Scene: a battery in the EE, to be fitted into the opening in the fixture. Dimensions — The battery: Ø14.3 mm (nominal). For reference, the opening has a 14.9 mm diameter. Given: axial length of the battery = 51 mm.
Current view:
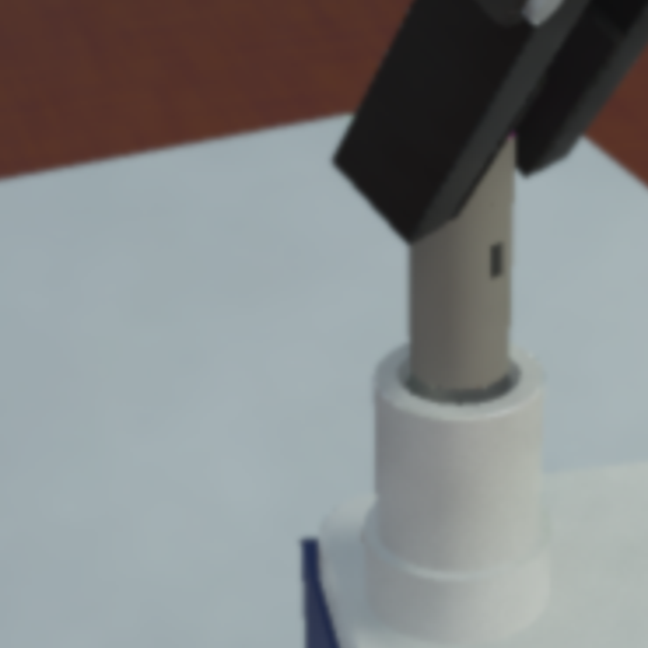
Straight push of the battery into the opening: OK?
Yes. It's lined up and straight, so guide it straight in.
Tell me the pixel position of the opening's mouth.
x=459, y=373
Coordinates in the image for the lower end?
x=459, y=366
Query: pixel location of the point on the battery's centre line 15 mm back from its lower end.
x=460, y=270
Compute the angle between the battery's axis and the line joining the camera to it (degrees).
60.7 degrees
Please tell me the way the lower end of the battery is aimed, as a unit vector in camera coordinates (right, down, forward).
[0.02, 0.77, 0.63]
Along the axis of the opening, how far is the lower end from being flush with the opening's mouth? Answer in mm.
1 mm
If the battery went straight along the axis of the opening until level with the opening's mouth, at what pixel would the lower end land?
x=459, y=373
